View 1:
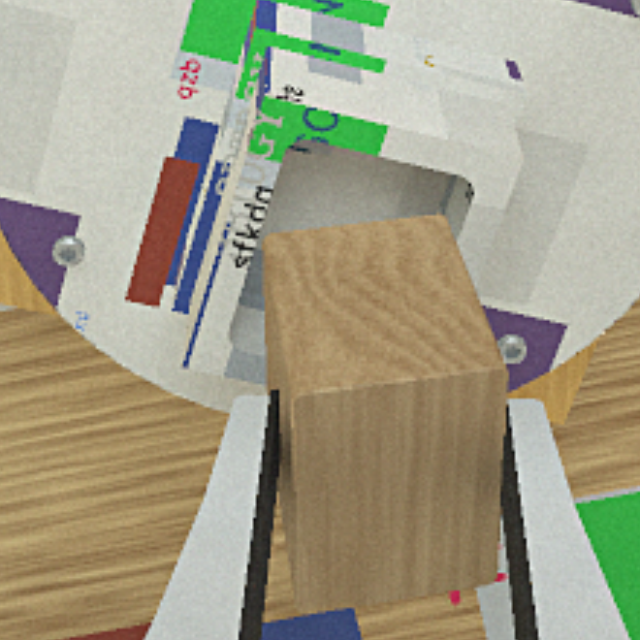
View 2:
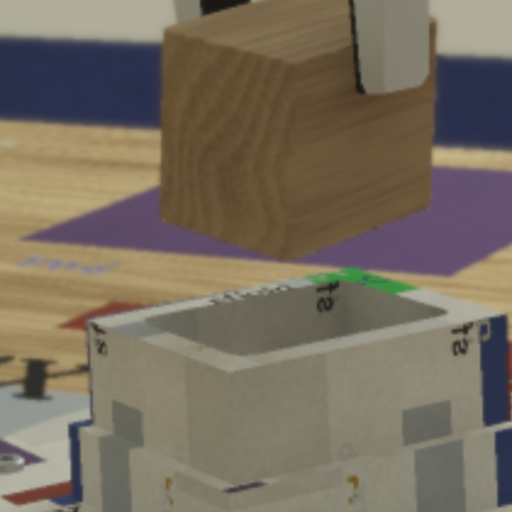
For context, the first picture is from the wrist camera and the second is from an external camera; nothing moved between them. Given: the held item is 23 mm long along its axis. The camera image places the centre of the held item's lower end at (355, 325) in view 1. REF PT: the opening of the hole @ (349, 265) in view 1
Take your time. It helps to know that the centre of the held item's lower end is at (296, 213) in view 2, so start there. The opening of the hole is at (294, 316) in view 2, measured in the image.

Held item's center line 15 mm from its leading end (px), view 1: (383, 430)
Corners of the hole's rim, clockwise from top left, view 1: (289, 135), (479, 180), (404, 386), (223, 347)
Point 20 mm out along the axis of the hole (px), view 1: (356, 383)
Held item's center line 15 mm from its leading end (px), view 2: (299, 89)
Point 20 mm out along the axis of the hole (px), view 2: (285, 146)
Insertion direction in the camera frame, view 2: [0.05, 1.00, 0.05]
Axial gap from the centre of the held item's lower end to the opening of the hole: 12.0 mm
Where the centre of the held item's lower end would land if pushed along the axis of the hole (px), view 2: (301, 314)
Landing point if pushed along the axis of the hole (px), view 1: (351, 258)

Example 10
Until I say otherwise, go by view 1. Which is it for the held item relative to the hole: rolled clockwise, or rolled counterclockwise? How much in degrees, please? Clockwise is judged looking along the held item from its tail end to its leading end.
17 deg counterclockwise

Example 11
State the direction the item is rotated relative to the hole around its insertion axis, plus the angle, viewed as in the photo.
counterclockwise, 17°

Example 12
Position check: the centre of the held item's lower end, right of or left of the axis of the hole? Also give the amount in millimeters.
0.3 mm right

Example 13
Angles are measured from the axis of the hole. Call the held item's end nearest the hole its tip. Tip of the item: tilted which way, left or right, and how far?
8° to the left

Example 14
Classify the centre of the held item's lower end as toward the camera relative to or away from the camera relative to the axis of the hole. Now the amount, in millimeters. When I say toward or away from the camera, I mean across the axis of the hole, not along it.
0.9 mm toward

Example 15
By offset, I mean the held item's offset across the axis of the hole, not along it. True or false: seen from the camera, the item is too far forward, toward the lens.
True

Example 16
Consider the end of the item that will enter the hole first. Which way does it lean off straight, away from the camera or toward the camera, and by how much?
Toward the camera, 3°

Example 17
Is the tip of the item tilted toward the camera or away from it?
toward

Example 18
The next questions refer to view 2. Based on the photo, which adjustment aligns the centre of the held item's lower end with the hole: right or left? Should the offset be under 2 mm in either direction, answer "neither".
neither

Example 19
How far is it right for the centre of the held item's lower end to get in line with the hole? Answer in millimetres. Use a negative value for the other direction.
-0.8
